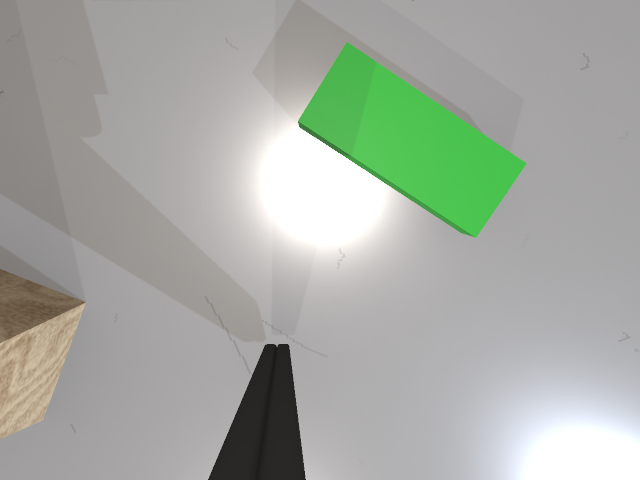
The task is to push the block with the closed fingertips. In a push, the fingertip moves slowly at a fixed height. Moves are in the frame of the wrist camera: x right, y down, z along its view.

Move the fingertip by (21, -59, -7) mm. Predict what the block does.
It slides, and turns clockwise by about 25° (seen from above).

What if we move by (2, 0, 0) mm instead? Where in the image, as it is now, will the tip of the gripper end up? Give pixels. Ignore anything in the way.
(284, 357)
